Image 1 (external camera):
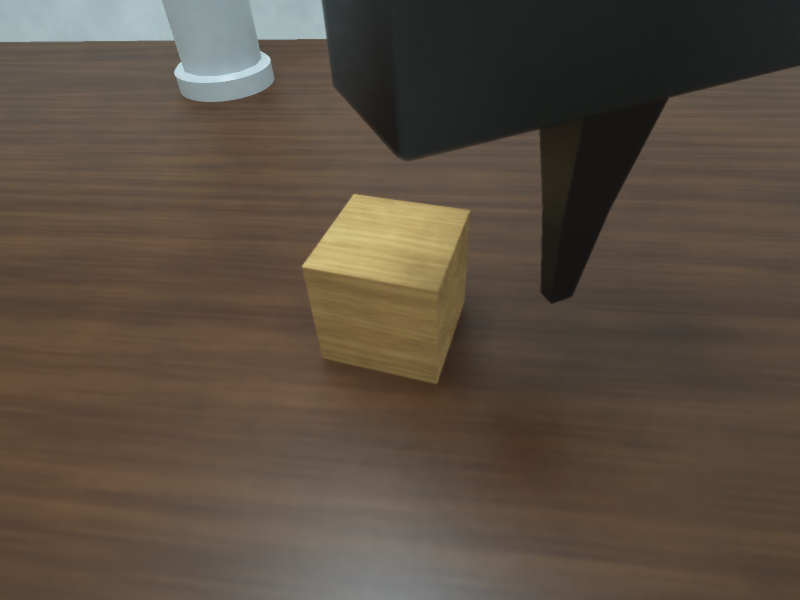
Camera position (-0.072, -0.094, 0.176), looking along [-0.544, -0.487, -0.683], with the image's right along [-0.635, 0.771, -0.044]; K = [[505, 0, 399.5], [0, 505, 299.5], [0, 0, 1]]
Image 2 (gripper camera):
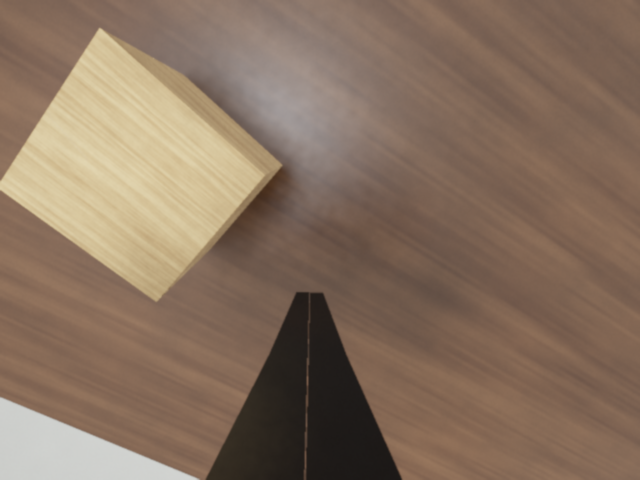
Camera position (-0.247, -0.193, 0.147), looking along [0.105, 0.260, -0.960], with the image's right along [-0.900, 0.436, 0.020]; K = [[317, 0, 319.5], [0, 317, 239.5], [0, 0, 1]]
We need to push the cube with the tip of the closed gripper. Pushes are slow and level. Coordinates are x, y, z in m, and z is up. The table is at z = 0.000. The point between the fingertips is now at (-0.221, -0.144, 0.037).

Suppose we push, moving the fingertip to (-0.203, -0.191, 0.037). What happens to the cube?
It slides along with almost no turn.
